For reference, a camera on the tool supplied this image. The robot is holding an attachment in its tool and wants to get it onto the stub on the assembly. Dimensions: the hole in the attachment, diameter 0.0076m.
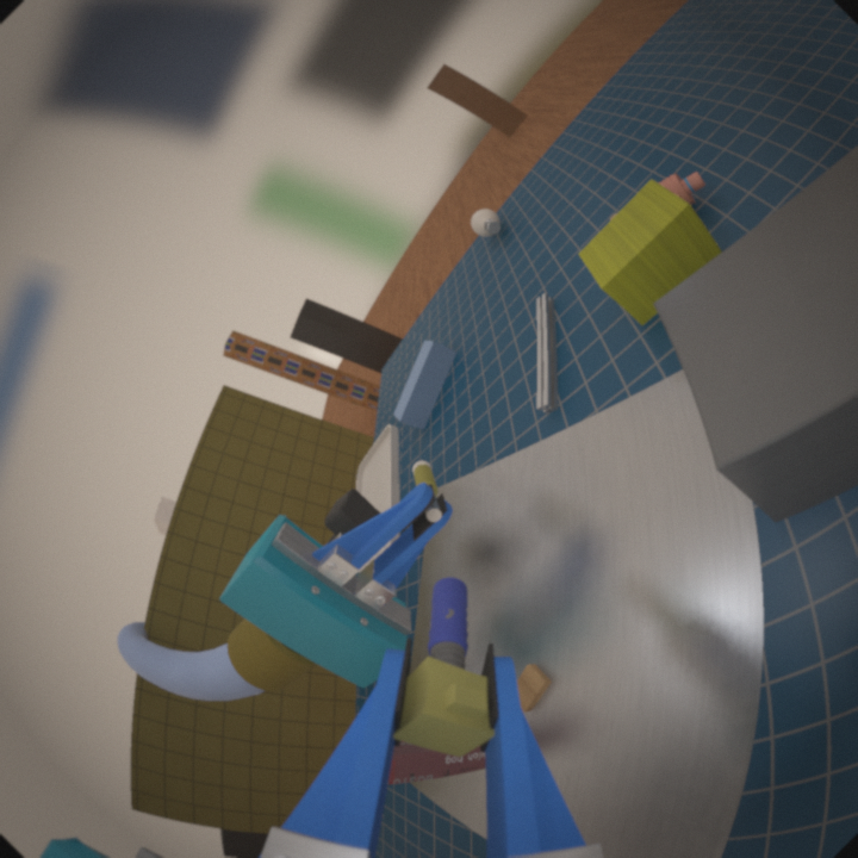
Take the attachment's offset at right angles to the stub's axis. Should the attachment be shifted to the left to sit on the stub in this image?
No
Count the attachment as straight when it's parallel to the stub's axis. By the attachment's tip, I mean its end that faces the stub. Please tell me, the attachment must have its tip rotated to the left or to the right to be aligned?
To the left.
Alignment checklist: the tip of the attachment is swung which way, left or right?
right
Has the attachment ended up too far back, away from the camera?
Yes
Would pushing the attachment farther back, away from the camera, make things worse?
Yes
